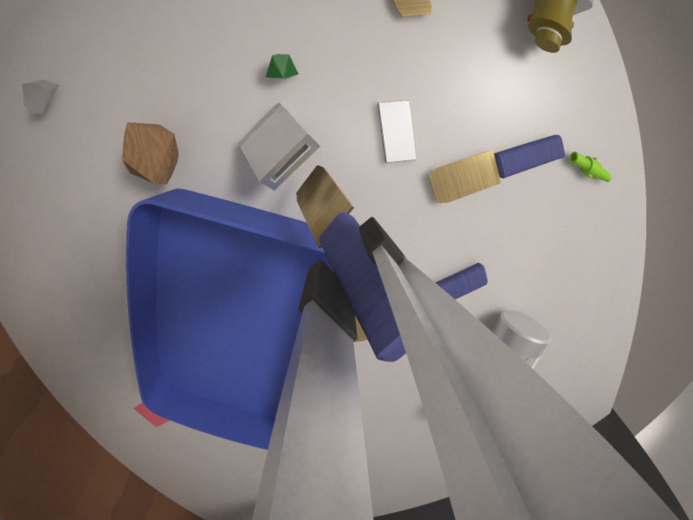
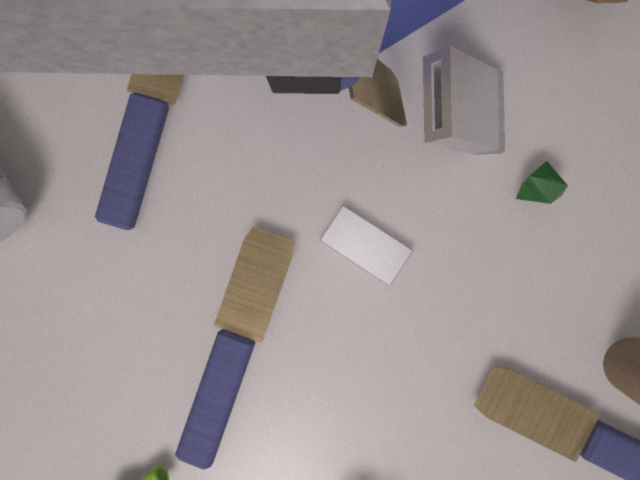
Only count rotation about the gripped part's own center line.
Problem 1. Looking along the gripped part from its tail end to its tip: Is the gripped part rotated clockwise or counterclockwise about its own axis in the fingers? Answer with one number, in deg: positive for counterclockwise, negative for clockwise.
13
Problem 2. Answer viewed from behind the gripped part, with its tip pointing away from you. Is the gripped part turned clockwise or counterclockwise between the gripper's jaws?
Counterclockwise
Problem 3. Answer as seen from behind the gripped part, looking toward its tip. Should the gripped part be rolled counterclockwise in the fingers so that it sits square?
No
